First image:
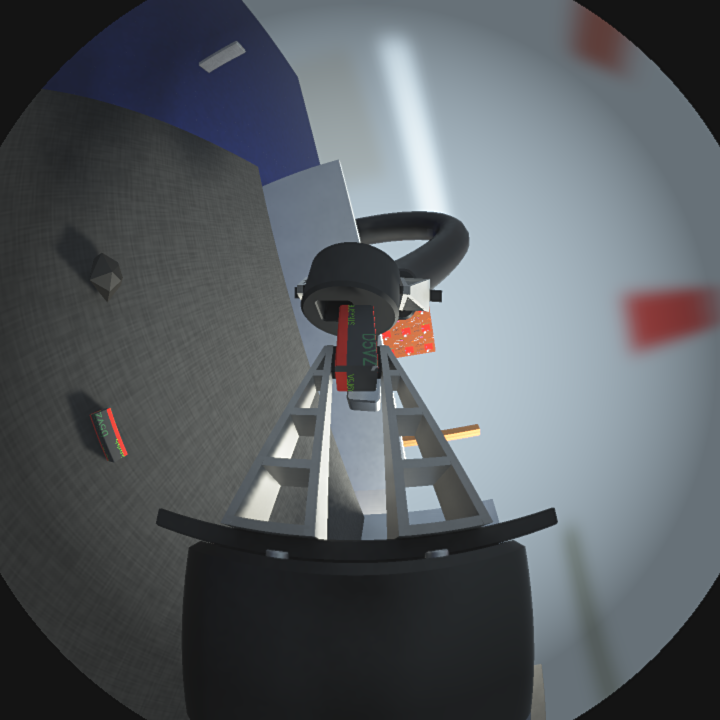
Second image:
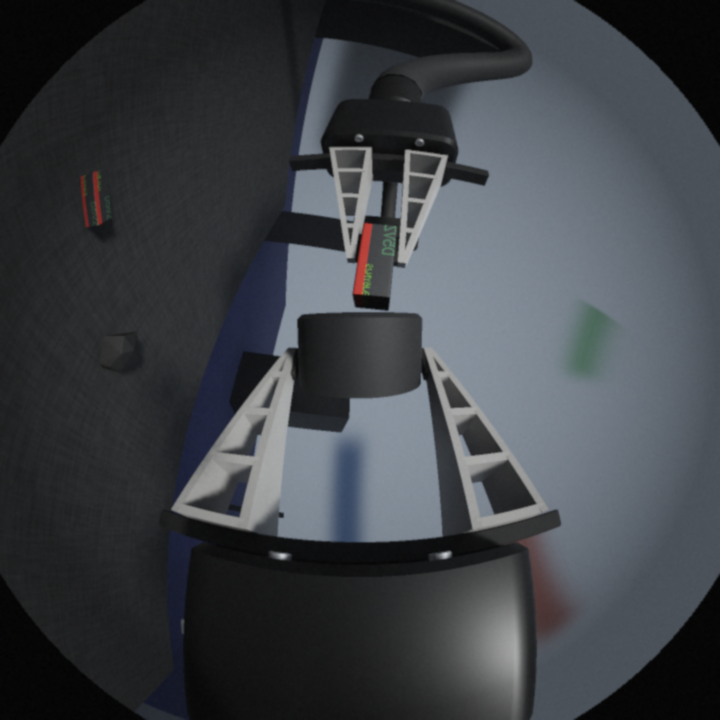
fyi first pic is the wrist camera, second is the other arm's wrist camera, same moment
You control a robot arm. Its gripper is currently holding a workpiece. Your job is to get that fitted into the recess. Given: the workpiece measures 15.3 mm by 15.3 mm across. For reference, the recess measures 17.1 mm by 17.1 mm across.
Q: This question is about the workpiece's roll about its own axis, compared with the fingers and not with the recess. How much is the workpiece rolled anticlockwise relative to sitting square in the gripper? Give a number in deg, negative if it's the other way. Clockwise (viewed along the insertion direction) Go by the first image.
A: 0
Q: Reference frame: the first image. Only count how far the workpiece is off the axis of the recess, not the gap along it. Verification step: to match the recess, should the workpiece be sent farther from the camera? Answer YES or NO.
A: YES
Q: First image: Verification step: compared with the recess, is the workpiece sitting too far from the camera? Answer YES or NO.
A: NO
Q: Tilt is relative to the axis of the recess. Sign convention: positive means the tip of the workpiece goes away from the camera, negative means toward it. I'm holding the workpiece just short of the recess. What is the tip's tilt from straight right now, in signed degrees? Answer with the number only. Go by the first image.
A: 20
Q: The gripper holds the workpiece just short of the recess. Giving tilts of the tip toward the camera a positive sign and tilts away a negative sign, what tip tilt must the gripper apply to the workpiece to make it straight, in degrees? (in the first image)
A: +20°
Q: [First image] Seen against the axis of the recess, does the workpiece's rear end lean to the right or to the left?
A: right
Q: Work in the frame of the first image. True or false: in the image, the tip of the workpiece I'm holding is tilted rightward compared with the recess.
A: False
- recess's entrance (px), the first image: [336, 311]
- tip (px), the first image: [356, 318]
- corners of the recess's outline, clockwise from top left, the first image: [315, 301], [351, 301], [355, 321], [323, 320]
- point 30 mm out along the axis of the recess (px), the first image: [326, 368]
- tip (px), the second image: [371, 302]
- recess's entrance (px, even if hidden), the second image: [345, 314]
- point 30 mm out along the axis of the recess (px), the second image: [345, 244]
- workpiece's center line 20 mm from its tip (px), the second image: [376, 262]
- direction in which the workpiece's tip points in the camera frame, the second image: [-0.13, 0.98, -0.18]
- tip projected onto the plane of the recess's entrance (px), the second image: [371, 314]
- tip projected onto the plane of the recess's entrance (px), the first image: [357, 310]
